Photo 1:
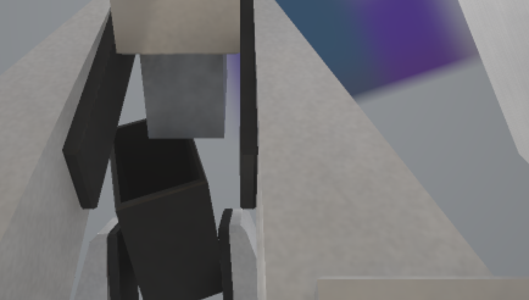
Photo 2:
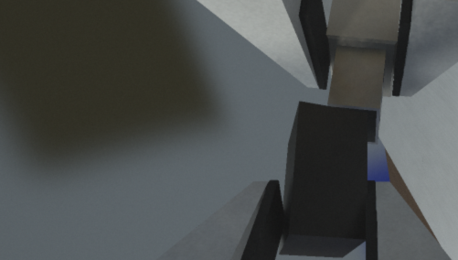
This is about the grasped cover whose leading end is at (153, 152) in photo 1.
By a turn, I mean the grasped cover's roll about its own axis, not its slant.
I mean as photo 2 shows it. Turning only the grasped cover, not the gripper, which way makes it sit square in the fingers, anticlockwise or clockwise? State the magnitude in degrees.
anticlockwise, 17°
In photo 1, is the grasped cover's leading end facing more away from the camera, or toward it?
toward
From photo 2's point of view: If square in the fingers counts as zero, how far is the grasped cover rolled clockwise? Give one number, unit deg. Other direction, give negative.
17
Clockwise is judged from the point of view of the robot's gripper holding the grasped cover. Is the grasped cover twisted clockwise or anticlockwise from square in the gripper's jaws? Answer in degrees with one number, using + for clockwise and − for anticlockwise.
17
